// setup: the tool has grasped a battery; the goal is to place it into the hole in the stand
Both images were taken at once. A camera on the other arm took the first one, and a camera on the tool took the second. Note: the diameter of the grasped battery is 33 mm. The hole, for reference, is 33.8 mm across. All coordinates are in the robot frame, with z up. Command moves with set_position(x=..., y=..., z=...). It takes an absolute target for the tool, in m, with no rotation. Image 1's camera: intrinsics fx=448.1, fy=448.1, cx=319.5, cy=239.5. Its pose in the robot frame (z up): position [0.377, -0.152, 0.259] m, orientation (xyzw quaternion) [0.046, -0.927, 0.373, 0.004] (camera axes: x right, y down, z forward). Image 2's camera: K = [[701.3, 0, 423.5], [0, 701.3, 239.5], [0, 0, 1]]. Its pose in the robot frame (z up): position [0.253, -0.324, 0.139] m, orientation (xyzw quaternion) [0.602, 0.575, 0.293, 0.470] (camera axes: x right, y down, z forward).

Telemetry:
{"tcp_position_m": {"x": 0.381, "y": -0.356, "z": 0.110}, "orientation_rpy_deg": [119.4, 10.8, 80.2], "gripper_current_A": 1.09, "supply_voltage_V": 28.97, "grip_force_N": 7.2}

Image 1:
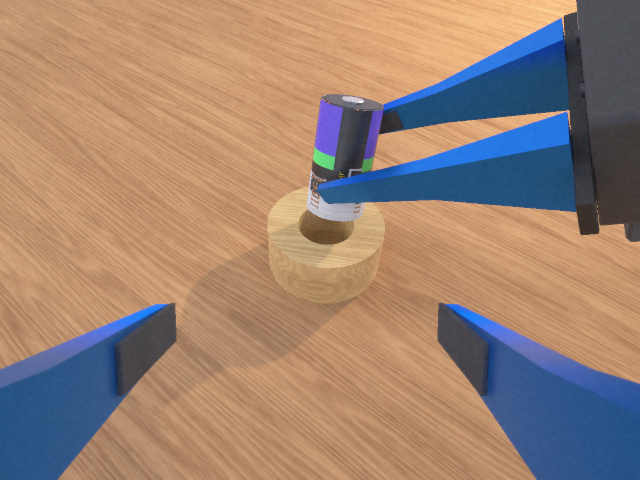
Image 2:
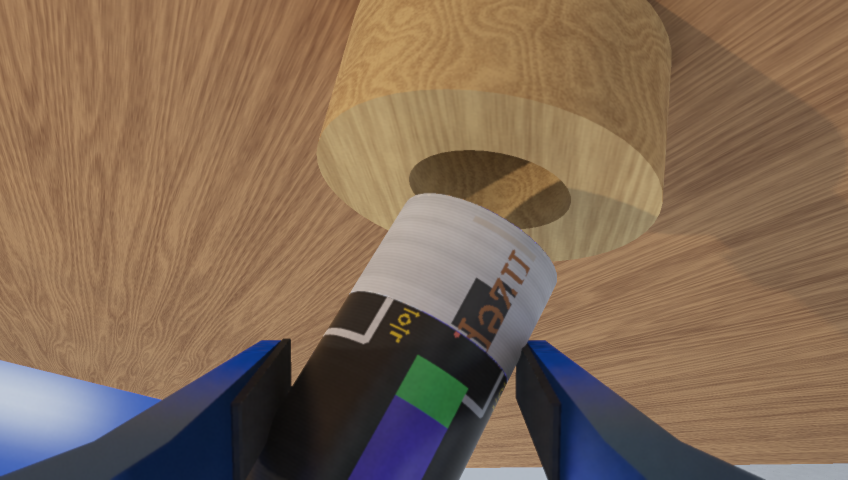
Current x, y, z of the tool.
{"x": 0.381, "y": -0.356, "z": 0.110}
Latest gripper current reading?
1.09 A
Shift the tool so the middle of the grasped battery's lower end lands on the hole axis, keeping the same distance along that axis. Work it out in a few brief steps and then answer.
Now at {"x": 0.381, "y": -0.356, "z": 0.110}
Move by {"x": 0.004, "y": -0.001, "z": 0.000}
x: 0.381 + 0.004 = 0.385
y: -0.356 - 0.001 = -0.357
z: 0.110 + 0.000 = 0.110
Answer: set_position(x=0.385, y=-0.357, z=0.110)
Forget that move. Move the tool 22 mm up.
set_position(x=0.381, y=-0.356, z=0.132)
